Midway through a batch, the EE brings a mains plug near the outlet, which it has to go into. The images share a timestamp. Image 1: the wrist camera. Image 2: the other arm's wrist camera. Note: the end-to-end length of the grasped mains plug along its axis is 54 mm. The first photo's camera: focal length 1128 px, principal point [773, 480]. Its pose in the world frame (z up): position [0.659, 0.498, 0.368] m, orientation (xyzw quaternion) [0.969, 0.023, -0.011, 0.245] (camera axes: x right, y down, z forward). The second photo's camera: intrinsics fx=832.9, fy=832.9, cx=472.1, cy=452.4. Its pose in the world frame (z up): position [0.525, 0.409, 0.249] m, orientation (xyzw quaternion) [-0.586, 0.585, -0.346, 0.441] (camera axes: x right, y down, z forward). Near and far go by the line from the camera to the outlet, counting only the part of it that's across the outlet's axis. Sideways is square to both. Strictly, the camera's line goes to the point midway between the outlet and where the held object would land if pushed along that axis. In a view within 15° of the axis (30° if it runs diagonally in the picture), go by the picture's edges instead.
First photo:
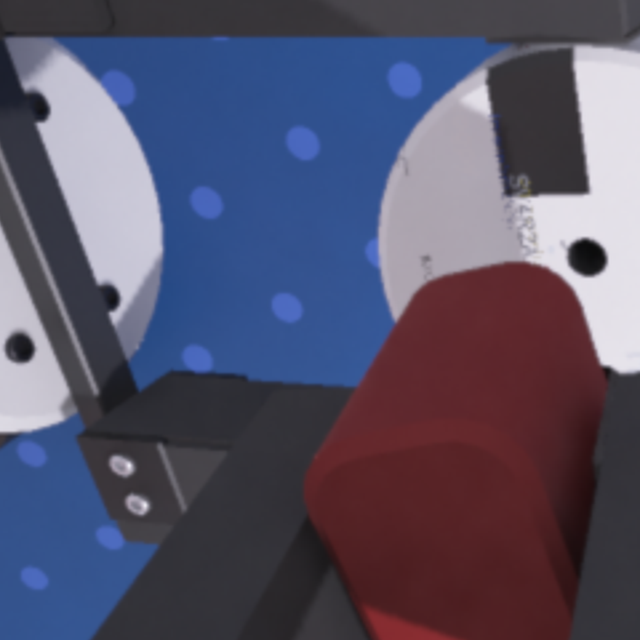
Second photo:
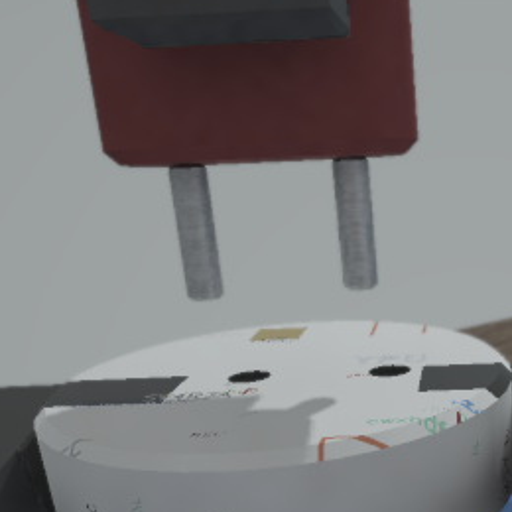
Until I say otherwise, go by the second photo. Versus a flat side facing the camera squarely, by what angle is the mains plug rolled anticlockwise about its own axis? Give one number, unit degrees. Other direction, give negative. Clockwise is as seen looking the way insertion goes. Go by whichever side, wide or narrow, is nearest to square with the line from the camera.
-4

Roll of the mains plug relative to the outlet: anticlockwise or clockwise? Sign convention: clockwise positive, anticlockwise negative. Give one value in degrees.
-9

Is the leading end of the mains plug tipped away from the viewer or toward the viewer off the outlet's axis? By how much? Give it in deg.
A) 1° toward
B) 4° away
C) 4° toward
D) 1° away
C

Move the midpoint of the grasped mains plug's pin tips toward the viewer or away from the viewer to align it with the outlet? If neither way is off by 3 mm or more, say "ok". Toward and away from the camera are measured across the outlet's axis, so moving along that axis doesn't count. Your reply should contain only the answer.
away

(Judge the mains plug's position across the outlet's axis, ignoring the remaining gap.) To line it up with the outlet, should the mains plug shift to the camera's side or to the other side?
the other side

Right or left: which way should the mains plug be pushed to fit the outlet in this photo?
It should be pushed to the right.

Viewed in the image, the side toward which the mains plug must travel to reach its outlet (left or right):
Right

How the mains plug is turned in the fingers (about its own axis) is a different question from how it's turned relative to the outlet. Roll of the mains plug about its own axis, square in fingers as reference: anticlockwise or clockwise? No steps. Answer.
anticlockwise
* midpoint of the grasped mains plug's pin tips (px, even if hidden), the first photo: [544, 344]
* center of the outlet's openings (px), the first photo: [595, 322]
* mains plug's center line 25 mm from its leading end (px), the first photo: [514, 439]
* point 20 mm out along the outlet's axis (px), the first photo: [569, 388]
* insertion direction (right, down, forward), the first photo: [0.03, -0.53, 0.85]
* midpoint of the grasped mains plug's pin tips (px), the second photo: [284, 293]
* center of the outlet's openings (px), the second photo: [319, 373]
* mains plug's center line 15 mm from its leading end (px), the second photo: [269, 166]
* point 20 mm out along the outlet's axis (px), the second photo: [301, 221]
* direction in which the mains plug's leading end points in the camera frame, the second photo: [0.05, 0.95, 0.31]
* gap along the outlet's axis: 11.8 mm
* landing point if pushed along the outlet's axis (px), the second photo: [296, 384]
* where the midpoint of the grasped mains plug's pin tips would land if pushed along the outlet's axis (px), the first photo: [561, 308]
